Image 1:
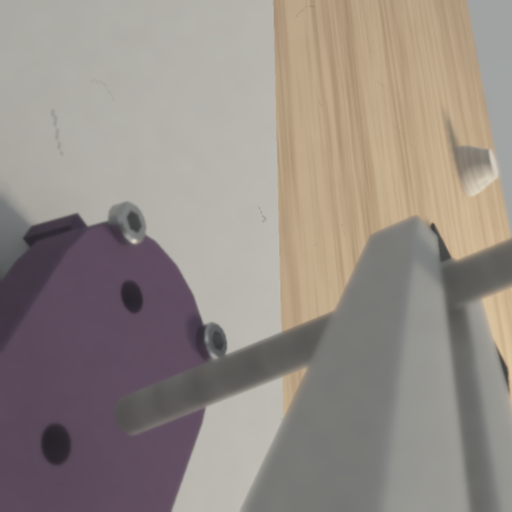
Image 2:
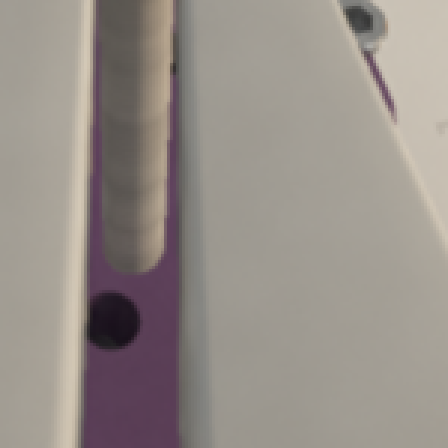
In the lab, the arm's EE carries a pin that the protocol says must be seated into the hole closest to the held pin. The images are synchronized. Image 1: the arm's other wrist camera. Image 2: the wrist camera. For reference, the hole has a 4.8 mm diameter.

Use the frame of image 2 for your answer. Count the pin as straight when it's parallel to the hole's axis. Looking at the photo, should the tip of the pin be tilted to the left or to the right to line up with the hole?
To the left.

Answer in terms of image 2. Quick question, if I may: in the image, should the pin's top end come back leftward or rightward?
It should come back 10° rightward.

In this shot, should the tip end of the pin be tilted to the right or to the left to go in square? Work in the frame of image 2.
It should be tilted to the left.

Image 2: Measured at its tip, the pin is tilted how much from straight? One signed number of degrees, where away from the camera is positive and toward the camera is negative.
+4°

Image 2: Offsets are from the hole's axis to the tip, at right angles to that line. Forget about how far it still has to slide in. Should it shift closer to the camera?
Yes

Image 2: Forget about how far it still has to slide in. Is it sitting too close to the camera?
No
